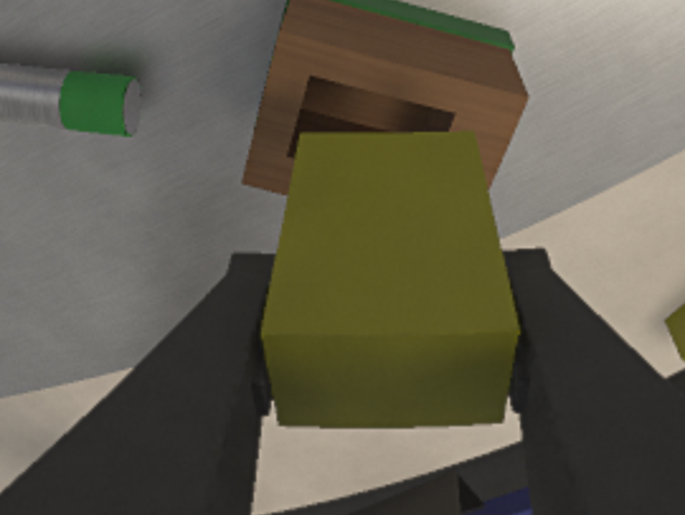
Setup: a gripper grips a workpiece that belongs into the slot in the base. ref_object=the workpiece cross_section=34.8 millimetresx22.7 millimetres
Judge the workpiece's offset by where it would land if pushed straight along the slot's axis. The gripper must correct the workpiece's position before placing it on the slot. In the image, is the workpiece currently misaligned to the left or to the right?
To the right

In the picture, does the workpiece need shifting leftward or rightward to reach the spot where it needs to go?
It needs shifting leftward.

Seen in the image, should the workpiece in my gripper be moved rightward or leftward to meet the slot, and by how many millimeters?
Leftward, 4 mm

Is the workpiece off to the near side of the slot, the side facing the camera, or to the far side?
near

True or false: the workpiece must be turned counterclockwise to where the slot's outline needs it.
False

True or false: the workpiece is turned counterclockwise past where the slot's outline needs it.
True
